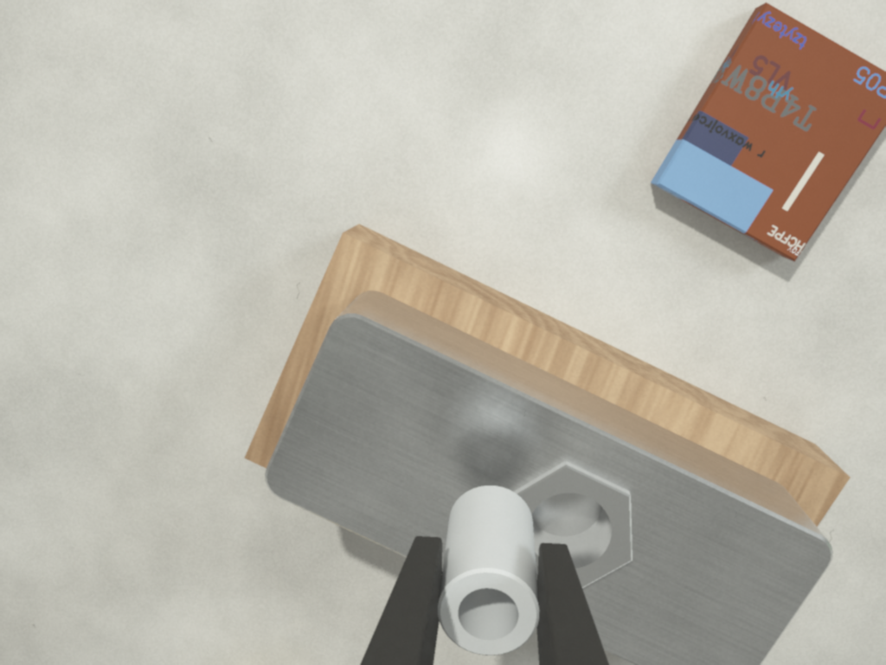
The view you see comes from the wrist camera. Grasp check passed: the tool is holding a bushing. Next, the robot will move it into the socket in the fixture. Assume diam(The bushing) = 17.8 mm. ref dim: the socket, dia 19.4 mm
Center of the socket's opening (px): (569, 531)
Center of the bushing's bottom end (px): (490, 523)
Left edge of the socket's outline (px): (527, 533)
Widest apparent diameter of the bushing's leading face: 84 px
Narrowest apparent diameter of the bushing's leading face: 74 px
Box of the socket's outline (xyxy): [527, 493, 611, 568]
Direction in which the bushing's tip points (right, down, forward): [0.08, -0.28, 0.96]
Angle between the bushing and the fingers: 4°
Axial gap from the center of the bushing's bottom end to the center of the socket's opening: 14.9 mm
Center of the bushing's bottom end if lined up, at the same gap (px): (575, 564)
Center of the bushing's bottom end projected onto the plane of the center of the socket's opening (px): (491, 493)

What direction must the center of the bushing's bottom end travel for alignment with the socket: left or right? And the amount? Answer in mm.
17.2 mm right

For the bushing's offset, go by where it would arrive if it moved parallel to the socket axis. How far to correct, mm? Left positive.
-17.2 mm

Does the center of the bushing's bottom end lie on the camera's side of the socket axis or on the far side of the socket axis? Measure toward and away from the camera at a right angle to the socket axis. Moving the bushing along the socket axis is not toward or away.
Camera's side

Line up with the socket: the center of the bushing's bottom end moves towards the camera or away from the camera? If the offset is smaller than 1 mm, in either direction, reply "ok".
Away

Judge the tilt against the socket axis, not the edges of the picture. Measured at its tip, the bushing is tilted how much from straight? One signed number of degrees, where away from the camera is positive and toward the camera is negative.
-3°
